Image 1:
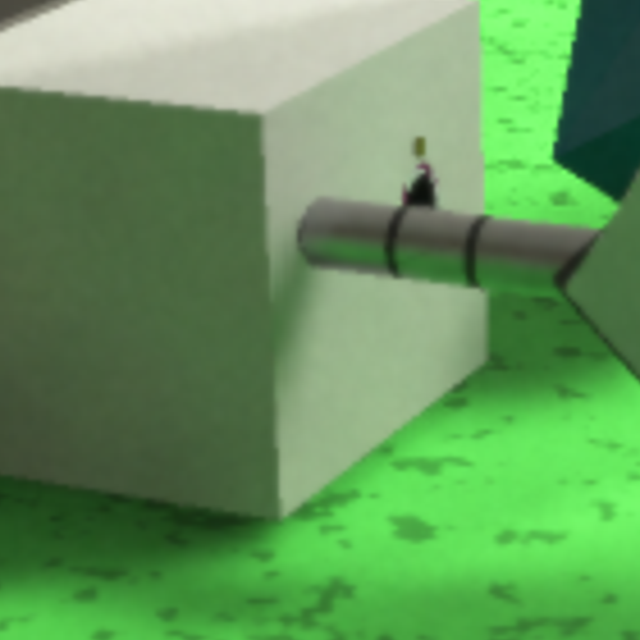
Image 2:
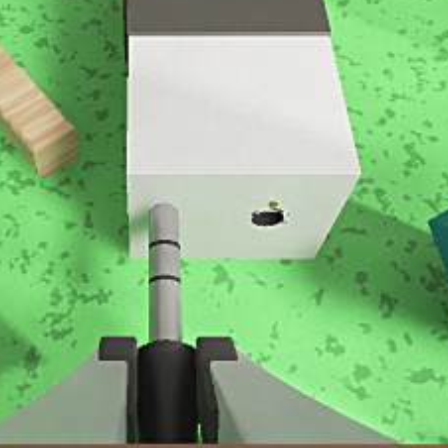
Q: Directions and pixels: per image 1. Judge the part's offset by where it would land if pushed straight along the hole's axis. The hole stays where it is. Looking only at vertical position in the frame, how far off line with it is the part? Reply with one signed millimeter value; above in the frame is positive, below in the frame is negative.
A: -3 mm
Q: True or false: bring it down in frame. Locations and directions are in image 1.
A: False
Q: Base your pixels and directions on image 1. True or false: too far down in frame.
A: True
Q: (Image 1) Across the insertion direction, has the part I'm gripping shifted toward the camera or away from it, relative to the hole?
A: It has shifted toward the camera.
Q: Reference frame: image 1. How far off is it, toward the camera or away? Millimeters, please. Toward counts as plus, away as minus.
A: +23 mm
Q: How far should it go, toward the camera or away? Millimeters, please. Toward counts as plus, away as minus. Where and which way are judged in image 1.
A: -23 mm
